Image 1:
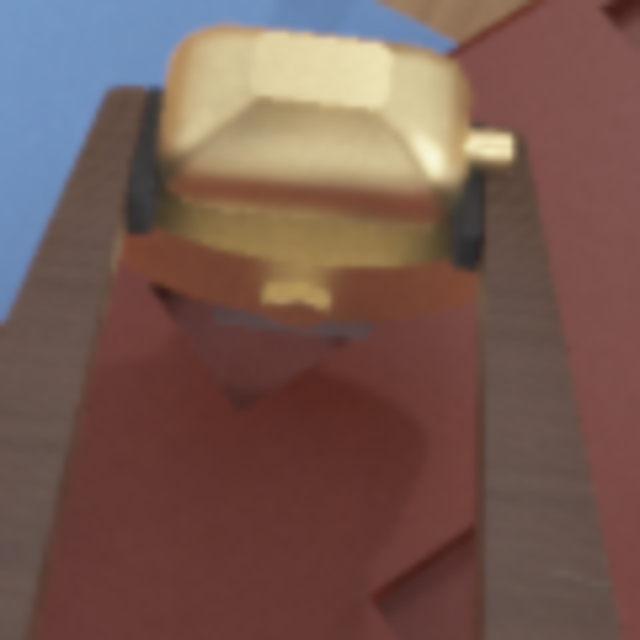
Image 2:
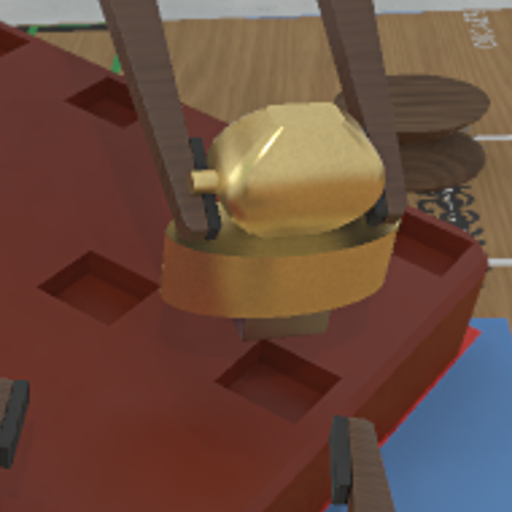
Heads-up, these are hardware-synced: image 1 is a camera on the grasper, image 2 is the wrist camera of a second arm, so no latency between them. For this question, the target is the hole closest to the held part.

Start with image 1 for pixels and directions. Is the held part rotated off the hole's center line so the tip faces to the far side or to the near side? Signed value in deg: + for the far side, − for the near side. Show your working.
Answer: If it were straight, the held part would be seen about 23° from end-on
It's seen about 25° from end-on
Its rear end leans 25 - 23 = 2° to the far side, so its tip points to the near side
Answer: -2
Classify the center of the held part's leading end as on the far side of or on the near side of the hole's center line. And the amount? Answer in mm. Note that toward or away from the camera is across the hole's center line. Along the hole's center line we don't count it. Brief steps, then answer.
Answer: Image 1: tip at [299, 263], hole at [261, 305]
Image 2: tip at [269, 310], hole at [278, 379]
Let g be the gap along the axis, d the offset away from image 1's camera, and s the offset to the right in image 1
s ≈ 4.1 mm
In image 1 it looks 4.1 mm out along the axis: 0.37 g + 0.93 d - 0.02 s = 4.1
In image 2 it looks 11.7 mm out along the axis: 0.78 g - 0.52 d - 0.35 s = 11.7
Solving: g = 15.7 mm, d = -1.7 mm
Answer: Near side, 1.7 mm
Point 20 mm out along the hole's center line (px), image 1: [259, 231]
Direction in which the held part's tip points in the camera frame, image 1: [-0.08, 0.46, 0.89]
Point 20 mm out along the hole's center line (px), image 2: [298, 294]
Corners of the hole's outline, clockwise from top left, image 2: [213, 381], [262, 337], [341, 377], [295, 425]
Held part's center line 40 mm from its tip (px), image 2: [306, 115]
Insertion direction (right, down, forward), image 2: [-0.14, 0.73, 0.66]
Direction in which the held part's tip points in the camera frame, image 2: [-0.12, 0.71, 0.70]
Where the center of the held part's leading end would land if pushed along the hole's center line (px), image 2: [255, 377]
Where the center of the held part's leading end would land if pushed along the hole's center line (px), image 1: [298, 320]
